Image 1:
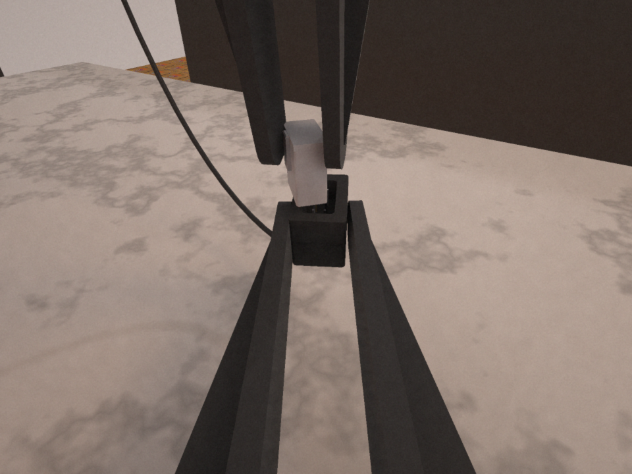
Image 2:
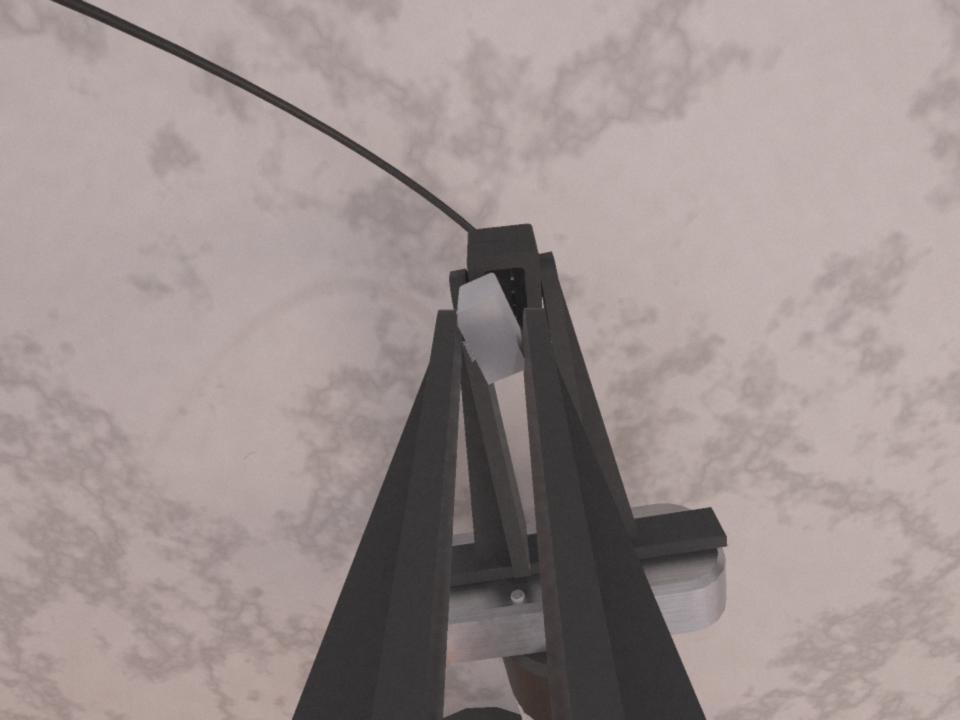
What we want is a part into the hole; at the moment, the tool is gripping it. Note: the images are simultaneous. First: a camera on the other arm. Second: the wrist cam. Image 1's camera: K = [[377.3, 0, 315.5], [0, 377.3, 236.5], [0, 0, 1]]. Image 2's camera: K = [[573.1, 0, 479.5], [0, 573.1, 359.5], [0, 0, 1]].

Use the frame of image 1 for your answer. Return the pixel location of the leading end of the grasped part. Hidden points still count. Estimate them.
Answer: (306,191)
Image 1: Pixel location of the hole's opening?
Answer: (320,195)
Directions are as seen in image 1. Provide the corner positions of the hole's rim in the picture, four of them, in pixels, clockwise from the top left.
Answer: (307,179), (337,180), (334,214), (301,212)
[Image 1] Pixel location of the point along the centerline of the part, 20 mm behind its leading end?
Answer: (304,139)
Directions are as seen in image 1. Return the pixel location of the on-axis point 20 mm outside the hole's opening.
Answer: (319,147)
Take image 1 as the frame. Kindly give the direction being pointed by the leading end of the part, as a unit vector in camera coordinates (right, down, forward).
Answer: [0.01, 0.80, 0.60]
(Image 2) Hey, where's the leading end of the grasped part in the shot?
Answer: (490,309)
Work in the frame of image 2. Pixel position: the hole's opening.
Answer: (506,301)
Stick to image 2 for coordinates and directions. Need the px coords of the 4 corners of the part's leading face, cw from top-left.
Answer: (458,287), (493,271), (521,330), (487,345)
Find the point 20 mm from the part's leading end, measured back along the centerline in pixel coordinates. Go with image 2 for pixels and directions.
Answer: (491,337)
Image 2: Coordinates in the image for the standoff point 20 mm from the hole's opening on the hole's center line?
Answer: (510,336)
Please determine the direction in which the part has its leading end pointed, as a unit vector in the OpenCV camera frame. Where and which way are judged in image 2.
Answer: [0.00, -0.44, 0.90]
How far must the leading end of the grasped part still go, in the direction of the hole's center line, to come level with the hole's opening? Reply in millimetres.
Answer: 2 mm
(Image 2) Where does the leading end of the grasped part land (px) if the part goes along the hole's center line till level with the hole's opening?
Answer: (490,305)
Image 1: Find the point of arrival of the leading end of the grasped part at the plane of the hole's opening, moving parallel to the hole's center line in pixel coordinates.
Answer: (306,196)
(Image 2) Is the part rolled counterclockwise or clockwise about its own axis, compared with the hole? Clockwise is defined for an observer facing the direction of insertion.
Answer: counterclockwise
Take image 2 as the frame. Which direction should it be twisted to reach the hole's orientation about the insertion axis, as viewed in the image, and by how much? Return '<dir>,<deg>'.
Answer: clockwise,18
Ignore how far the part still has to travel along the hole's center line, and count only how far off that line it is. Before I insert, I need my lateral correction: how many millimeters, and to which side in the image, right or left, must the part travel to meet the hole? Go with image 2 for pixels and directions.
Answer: 5 mm, right
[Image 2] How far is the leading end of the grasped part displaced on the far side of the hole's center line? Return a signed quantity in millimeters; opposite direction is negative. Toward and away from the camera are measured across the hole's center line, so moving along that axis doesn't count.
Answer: 1
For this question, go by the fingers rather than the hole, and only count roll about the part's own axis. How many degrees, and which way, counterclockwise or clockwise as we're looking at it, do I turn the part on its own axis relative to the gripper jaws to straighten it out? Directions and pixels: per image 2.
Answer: 24 degrees clockwise
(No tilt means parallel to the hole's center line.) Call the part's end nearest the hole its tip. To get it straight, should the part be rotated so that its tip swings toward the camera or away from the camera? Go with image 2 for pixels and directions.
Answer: Toward the camera
